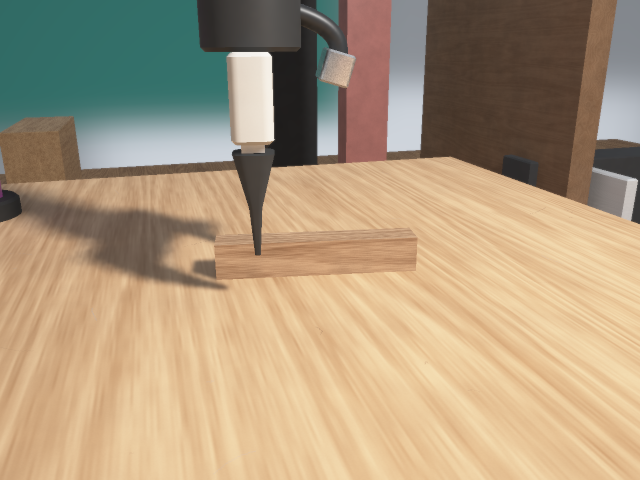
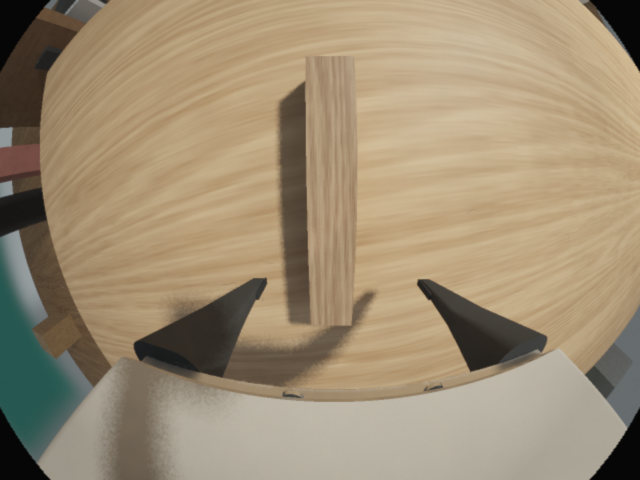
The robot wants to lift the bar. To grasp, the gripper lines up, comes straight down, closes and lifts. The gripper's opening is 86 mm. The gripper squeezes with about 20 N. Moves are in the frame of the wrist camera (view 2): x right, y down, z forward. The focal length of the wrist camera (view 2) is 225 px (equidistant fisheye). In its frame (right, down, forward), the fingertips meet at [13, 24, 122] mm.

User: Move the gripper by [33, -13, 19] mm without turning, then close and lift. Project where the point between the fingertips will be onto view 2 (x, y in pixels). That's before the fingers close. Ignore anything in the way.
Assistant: [390, 255]

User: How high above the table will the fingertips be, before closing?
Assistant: 11 mm

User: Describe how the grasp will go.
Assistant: A finger hits the bar on the way in.

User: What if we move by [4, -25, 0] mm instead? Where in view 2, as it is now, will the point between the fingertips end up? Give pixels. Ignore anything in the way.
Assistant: [350, 237]

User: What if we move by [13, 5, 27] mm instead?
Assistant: [359, 282]
